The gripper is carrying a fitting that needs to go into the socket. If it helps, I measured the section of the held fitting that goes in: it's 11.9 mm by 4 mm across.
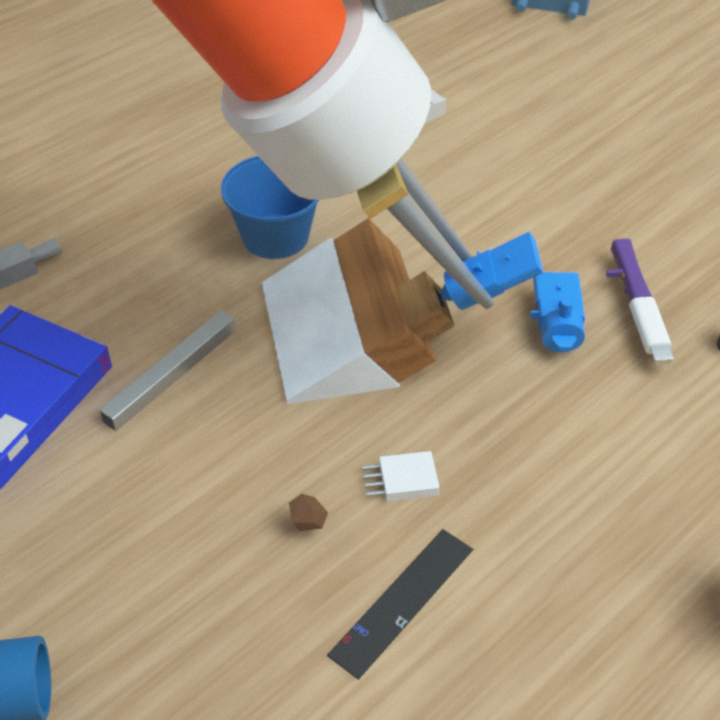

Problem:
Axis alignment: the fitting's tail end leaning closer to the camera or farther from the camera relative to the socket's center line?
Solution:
closer
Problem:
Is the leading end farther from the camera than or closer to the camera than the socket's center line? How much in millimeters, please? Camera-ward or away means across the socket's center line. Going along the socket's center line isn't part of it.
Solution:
Hard to tell from this view: somewhere between 5.0 mm closer and 5.0 mm farther. I'd look again from closer, or from another side.
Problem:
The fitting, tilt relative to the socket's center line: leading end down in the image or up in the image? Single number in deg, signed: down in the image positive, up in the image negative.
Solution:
-6
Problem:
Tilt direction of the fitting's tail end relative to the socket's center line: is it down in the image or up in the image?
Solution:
down
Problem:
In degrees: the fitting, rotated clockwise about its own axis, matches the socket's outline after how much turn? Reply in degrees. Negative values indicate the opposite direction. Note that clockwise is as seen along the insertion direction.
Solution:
-1
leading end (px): [442, 296]
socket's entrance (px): [439, 298]
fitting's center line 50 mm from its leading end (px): [533, 253]
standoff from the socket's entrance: 1.6 mm
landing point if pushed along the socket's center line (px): [439, 298]
